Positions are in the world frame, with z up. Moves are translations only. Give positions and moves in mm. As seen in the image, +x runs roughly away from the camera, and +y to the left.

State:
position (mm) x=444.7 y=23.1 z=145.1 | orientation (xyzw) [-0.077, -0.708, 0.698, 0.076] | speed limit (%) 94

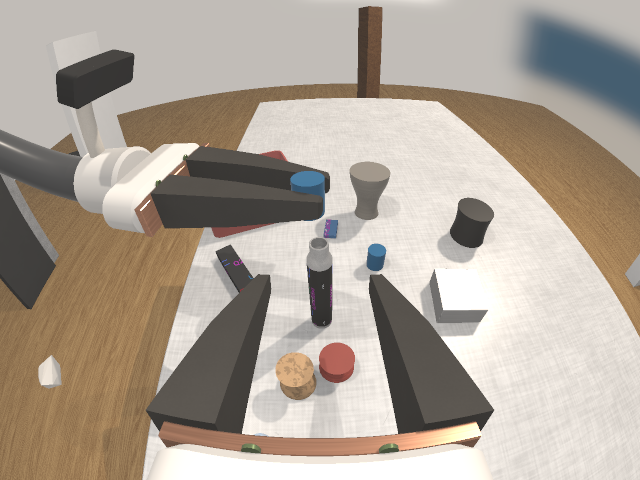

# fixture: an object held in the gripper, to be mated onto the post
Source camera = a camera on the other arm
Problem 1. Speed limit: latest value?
94%
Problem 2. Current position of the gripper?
x=444.7 y=23.1 z=145.1
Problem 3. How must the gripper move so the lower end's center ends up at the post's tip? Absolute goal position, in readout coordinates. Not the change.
x=449.9 y=17.8 z=113.9
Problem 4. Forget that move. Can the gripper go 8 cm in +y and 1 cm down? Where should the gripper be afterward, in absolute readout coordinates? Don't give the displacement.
x=444.7 y=103.1 z=135.1
